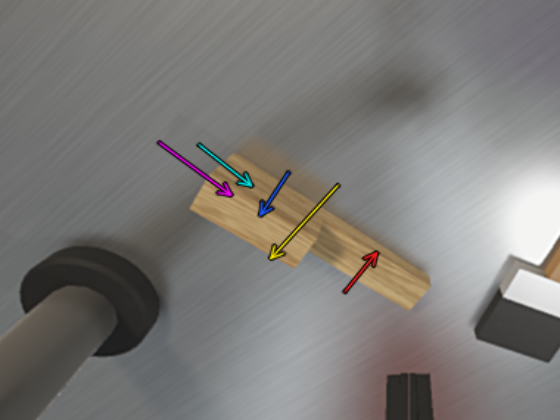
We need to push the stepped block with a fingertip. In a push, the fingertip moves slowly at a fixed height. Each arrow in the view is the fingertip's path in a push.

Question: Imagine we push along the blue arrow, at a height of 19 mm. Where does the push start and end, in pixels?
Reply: From [288, 172] to [260, 214]

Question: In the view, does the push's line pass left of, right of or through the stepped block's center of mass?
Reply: Left of it

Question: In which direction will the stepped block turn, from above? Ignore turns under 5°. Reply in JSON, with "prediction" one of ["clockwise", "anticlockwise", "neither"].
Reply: {"prediction": "anticlockwise"}
